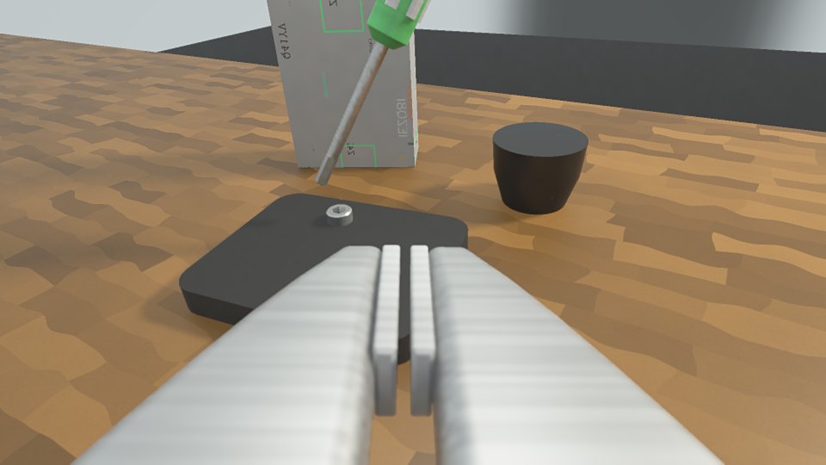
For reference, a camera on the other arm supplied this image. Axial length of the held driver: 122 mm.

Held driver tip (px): (320, 182)
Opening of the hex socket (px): (338, 209)
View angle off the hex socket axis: 61°
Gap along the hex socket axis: 10 mm
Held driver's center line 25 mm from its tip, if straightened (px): (308, 109)
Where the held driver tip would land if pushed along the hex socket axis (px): (324, 207)
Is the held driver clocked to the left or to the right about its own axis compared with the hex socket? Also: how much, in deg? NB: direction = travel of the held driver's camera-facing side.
Unclear from this view: probably between 4° left and 33° right. I'd look again from closer, or from another side.
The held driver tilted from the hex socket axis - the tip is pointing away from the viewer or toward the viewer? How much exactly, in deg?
Toward, 2°
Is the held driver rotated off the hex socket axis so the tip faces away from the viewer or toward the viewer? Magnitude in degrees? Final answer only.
Toward, 2°
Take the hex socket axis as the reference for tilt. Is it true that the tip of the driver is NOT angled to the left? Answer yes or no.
no
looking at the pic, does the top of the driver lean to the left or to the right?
right
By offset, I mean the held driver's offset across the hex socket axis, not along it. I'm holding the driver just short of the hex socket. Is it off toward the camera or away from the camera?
It's off away from the camera.
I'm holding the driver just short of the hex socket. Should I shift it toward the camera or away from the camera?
I should shift it toward the camera.
